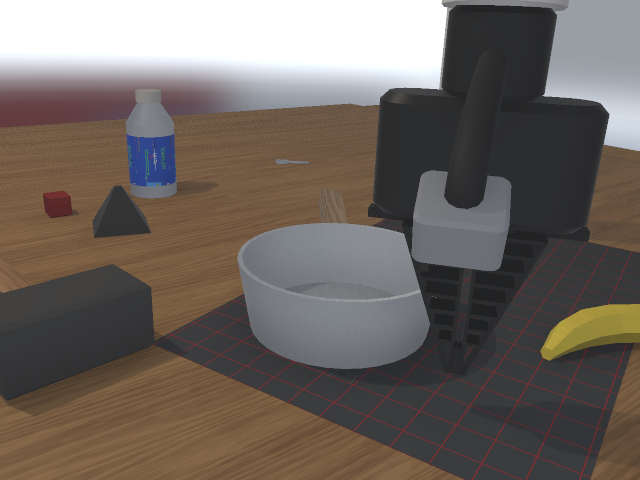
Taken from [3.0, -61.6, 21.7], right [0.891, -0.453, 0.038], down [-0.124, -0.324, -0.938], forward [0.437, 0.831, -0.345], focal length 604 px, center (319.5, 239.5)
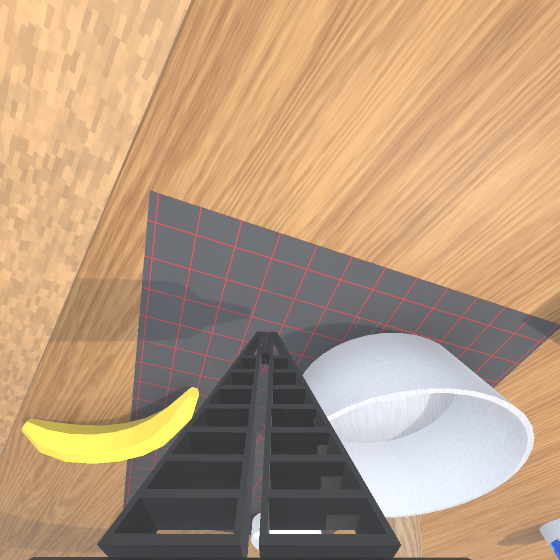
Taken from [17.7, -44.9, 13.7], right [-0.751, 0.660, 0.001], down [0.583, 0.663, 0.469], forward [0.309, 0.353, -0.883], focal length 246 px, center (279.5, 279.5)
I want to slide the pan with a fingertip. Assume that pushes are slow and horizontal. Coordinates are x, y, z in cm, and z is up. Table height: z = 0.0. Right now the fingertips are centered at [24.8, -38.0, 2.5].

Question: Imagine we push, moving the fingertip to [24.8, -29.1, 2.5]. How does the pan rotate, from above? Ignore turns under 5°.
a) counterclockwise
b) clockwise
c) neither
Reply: c
